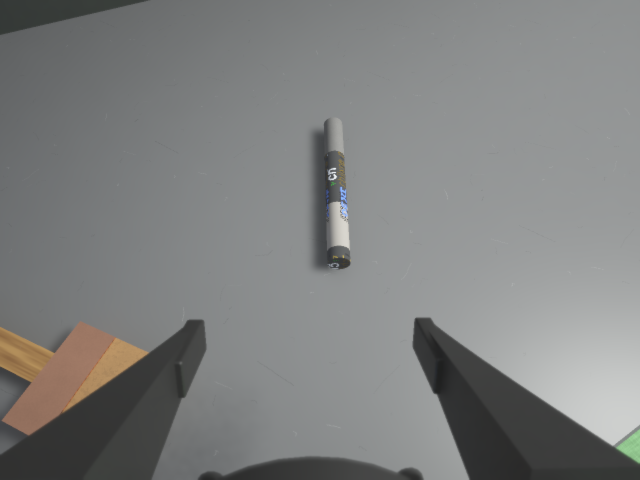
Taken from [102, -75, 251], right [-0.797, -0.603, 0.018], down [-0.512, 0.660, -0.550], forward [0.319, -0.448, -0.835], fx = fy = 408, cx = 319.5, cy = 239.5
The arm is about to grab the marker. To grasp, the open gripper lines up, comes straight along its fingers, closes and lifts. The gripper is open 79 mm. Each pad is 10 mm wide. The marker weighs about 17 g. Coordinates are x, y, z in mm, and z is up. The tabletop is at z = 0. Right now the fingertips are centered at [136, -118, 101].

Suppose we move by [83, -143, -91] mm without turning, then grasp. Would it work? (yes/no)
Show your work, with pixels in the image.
Open fingertips: [288, 174] and [388, 174]
Their height above the table: 10 mm
Way in: clear.
The fingers overlap it by 15 mm from their tips.
Width at the pads: 15 mm
Once gripped, the pads press on it head-on.
Weight: about 17 g
Center of mass: [335, 185]
The pads can hold that.
Answer: yes
